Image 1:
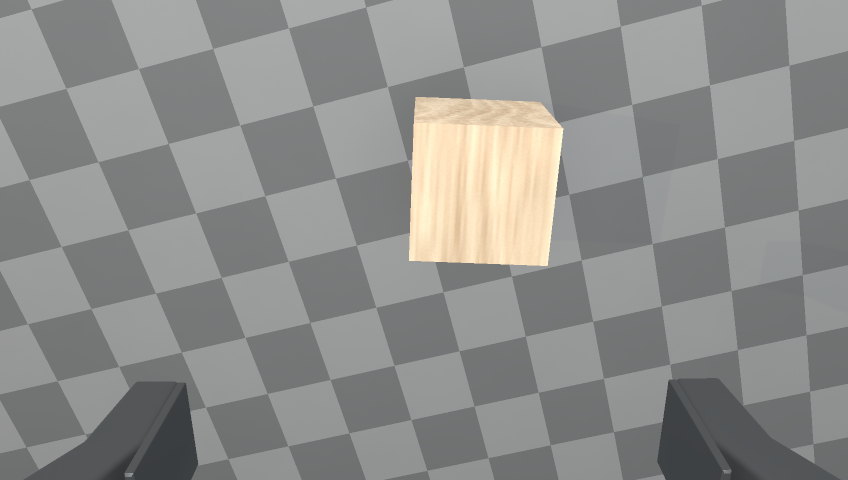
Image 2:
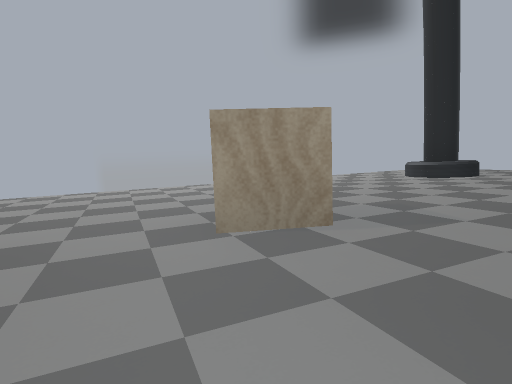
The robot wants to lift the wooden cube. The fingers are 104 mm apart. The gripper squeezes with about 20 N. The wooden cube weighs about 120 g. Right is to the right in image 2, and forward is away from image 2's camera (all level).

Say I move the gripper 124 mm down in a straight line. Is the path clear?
Yes.
